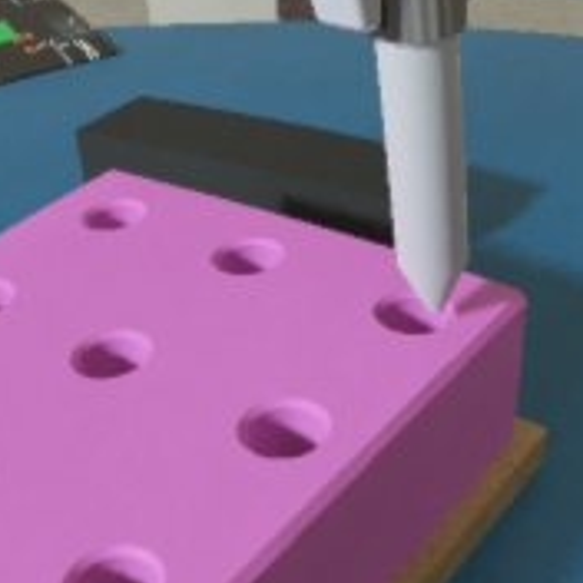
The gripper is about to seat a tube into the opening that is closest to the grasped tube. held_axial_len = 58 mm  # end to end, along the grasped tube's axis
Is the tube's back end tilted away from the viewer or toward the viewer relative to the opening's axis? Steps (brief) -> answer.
If it were straight, the tube would be seen about 57° from end-on
It's seen about 51° from end-on
Its back end leans 57 - 51 = 6° toward the viewer, so its tip points away from the viewer
Answer: toward

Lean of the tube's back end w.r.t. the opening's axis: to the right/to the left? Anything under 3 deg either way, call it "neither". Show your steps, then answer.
Tip at (436,307)
30 mm back along its center line: (424,130)
If it were straight, that would be at (440,120)
The difference has a component of 16.3 px to the left
At about 7.66 px/mm, that's 16.3 / 7.66 = 2.1 mm
Its back end leans asin(2.1 / 30) = 4° that way, so its tip points to the right
Answer: left

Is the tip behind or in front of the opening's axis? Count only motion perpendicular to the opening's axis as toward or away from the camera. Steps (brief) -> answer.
Tip at (436,307), opening at (414,311)
Gap along the axis ≈ 2.6 mm
Pushed straight in, it lands at (435,321)
Its miss has a component of 10.2 px toward the viewer
Scale that way ≈ 3.65 px/mm
Offset = 10.2 / 3.65 = 2.8 mm
Answer: in front

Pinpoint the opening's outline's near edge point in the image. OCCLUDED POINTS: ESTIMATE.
(413,331)

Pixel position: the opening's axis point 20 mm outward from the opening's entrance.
(415,194)

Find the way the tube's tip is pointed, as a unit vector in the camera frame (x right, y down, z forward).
[0.10, 0.64, 0.76]

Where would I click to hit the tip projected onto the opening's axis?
(414,297)
